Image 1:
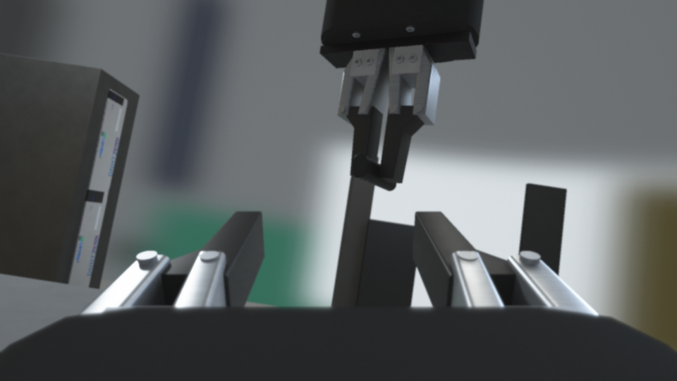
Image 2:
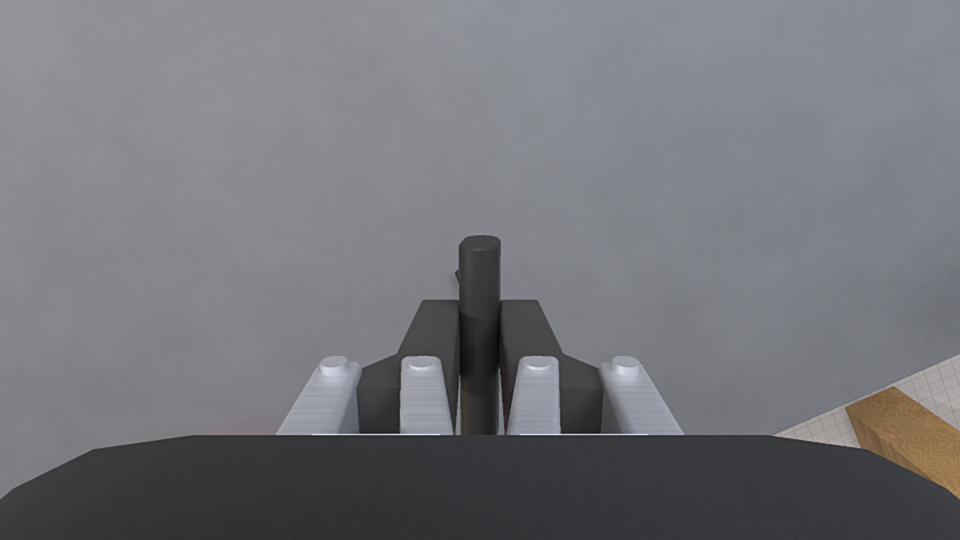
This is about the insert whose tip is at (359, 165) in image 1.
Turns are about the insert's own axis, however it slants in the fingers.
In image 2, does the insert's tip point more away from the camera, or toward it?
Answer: away

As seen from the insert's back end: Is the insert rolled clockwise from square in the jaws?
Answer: yes

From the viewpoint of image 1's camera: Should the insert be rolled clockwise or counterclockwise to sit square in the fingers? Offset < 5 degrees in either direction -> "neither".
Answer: clockwise

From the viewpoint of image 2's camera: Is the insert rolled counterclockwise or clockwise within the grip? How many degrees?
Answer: clockwise, 9 degrees

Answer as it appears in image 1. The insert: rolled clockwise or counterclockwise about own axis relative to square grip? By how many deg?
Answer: counterclockwise, 9 degrees
